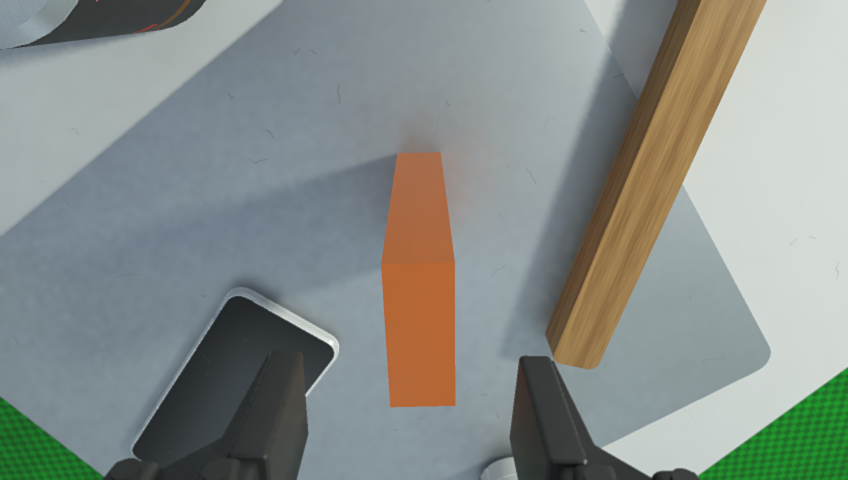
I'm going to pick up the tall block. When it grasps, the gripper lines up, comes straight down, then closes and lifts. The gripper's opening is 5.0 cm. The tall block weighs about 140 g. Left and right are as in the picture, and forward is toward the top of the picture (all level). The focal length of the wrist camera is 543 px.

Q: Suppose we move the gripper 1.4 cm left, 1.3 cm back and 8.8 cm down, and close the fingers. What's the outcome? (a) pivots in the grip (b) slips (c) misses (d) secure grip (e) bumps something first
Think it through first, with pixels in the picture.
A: Open fingertips: [315, 273] and [440, 276]
Their height above the table: 8.1 cm
Way in: a finger hits the tall block at [455, 374].
Answer: e

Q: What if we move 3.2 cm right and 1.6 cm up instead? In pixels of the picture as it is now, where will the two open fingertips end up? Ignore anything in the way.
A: [444, 445] and [677, 449]

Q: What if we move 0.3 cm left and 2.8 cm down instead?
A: [312, 329] and [486, 333]
